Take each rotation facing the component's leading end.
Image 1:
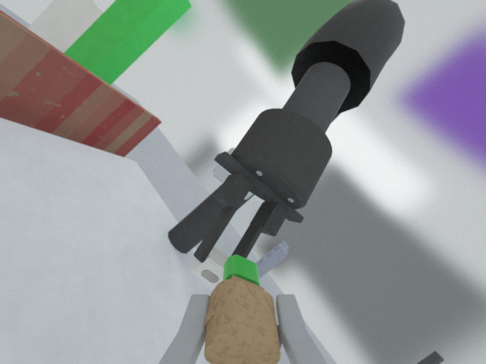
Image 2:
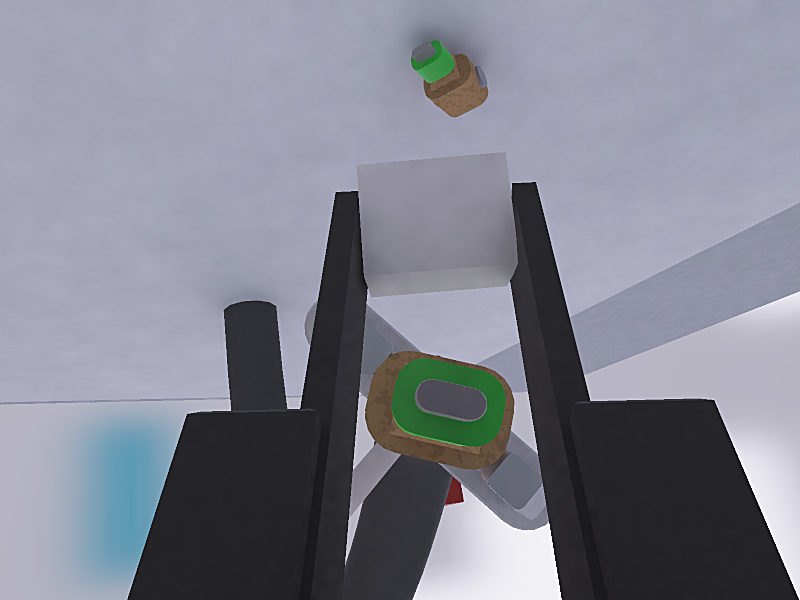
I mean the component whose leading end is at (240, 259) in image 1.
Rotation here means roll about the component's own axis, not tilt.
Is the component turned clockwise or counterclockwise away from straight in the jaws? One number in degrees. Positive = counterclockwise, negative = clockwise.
29
